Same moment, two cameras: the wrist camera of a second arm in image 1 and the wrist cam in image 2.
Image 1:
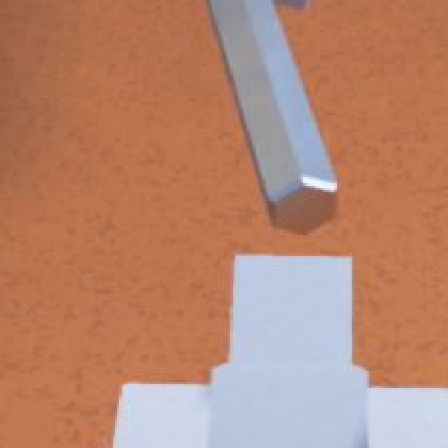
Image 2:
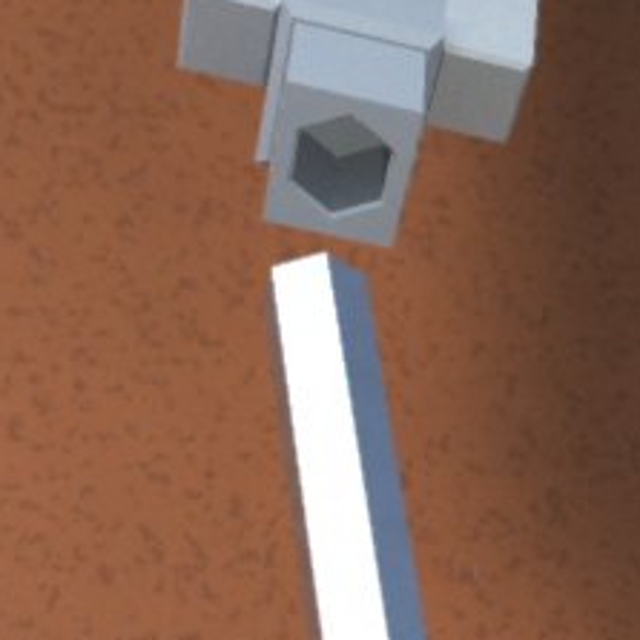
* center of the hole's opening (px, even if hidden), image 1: [293, 284]
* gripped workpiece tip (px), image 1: [305, 209]
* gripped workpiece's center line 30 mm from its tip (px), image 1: [255, 55]
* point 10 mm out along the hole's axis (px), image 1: [295, 201]
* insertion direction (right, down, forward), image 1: [-0.01, 0.91, -0.41]
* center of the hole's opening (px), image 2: [341, 167]
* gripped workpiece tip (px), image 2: [312, 284]
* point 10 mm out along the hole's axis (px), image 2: [335, 224]
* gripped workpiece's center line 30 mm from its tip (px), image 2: [359, 591]
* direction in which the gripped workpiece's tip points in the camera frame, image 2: [-0.16, -0.90, 0.40]
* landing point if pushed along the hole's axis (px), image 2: [319, 215]
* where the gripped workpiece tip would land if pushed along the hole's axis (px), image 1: [303, 304]
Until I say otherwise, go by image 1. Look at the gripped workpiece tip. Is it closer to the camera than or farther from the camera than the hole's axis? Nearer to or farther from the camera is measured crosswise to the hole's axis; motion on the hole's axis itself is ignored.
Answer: farther
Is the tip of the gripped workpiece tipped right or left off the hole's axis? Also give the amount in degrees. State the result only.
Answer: right, 13°
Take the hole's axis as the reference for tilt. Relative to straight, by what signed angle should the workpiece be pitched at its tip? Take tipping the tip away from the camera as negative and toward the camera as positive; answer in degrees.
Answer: -19°
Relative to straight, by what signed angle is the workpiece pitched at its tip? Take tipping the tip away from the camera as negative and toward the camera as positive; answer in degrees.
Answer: +19°
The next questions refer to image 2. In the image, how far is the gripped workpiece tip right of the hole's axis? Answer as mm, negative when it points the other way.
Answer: -1.4
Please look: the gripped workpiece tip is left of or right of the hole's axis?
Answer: left
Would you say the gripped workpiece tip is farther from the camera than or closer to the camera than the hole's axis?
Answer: farther
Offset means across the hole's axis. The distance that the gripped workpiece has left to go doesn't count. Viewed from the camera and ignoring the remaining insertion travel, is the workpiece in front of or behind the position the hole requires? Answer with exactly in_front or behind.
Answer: behind
